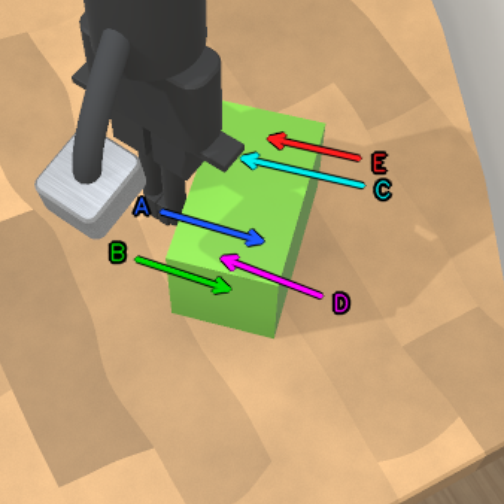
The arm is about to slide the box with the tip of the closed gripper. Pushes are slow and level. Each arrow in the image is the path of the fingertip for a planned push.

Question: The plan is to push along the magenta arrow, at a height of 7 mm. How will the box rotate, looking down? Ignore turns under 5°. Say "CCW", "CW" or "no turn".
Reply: CW

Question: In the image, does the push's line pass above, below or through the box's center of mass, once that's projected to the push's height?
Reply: Below it

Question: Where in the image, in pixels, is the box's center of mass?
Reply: (247, 219)

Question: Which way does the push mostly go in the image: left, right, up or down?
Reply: left

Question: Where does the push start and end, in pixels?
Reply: From (320, 296) to (223, 258)
